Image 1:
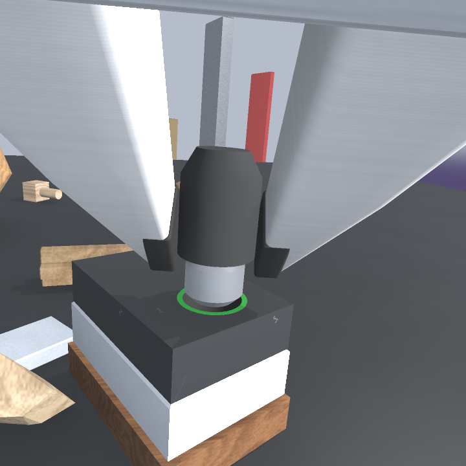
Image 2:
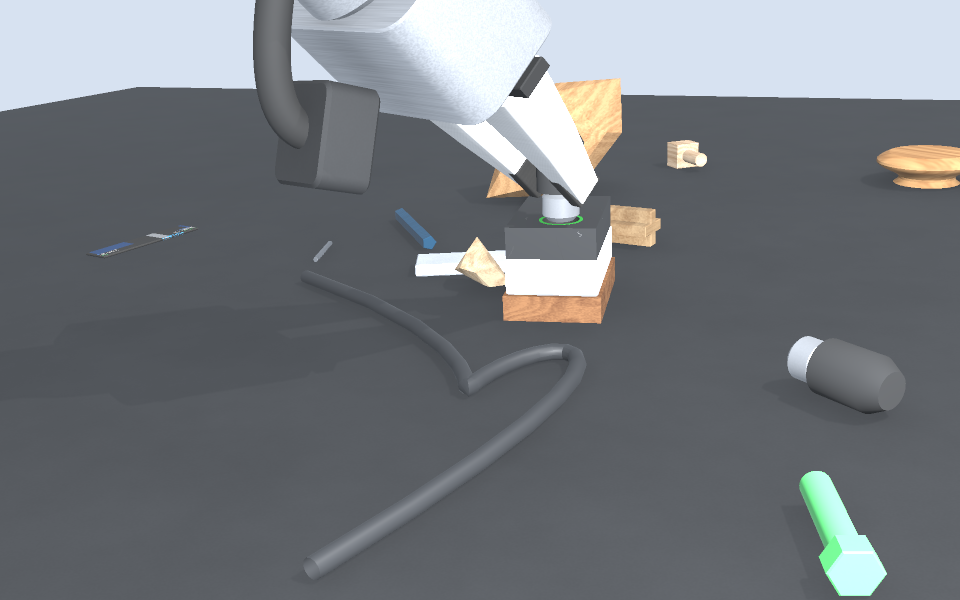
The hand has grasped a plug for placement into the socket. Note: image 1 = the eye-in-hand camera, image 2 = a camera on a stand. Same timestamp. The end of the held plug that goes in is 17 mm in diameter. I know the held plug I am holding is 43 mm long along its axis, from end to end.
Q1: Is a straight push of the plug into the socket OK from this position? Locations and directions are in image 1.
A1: Yes. It's lined up and straight, so slide it straight in.
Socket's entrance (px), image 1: [212, 298]
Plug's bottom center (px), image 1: [212, 297]
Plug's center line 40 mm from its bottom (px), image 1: [222, 160]
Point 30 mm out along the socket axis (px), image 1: [219, 198]
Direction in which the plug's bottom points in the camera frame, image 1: [-0.08, 0.96, 0.28]
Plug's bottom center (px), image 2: [561, 219]
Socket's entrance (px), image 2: [560, 219]
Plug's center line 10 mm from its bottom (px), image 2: [560, 198]
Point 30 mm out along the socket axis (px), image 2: [559, 155]
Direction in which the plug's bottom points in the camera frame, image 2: [0.05, 0.95, 0.31]
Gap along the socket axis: 0 mm
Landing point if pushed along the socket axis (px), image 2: [561, 219]
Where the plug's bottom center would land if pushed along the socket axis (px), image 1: [212, 298]
